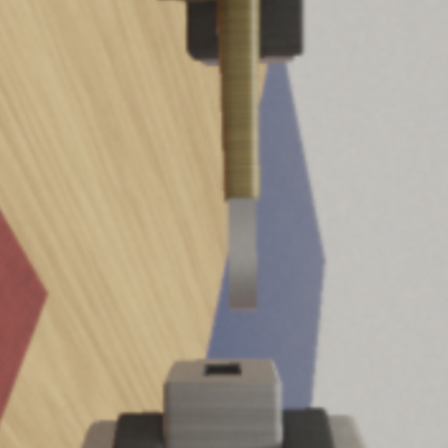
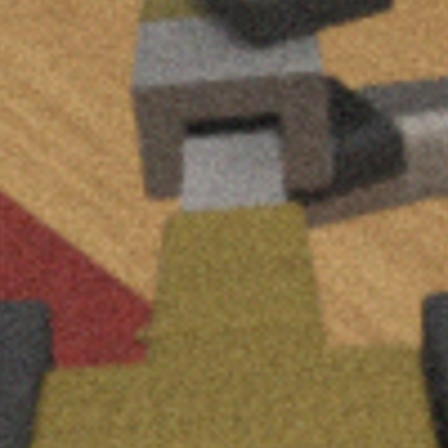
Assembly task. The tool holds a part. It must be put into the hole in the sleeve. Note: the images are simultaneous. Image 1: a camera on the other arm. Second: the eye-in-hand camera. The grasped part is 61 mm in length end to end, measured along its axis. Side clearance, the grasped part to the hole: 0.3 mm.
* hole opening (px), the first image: (222, 369)
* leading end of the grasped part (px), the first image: (242, 307)
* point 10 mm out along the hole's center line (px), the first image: (220, 292)
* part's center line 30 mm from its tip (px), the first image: (238, 77)
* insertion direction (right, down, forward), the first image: [0.02, 1.00, -0.02]
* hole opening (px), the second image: (233, 136)
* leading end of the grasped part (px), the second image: (232, 150)
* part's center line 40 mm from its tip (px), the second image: (238, 423)
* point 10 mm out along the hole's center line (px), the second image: (234, 186)
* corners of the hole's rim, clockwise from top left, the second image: (183, 123), (278, 114), (282, 150), (187, 158)
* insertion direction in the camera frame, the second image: [-0.01, -0.40, 0.92]
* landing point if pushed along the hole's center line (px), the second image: (232, 112)
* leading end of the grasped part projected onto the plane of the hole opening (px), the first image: (244, 369)
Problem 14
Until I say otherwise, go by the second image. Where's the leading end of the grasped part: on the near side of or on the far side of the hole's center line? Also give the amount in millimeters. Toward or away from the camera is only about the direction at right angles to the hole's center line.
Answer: near side, 2.8 mm
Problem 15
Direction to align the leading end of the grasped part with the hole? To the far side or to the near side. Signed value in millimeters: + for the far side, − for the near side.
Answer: +2.8
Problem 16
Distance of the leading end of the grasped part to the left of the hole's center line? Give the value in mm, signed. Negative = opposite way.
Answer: 0.0
